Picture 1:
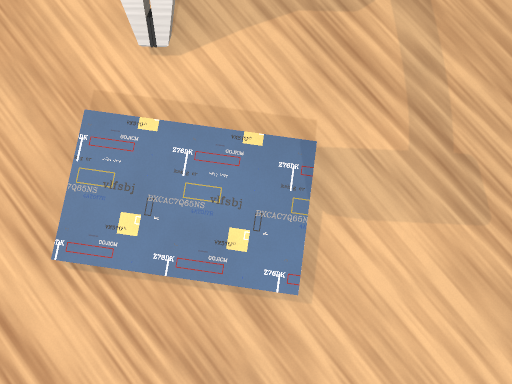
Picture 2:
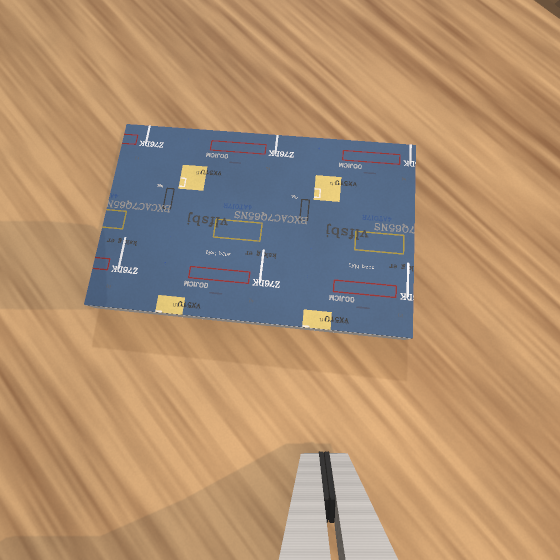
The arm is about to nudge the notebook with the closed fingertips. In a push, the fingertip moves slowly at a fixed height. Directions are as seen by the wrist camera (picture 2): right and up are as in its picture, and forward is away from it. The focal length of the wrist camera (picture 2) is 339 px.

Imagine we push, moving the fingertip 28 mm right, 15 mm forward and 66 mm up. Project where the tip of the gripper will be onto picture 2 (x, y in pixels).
[386, 285]

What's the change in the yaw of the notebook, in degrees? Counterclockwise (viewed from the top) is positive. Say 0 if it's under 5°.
15
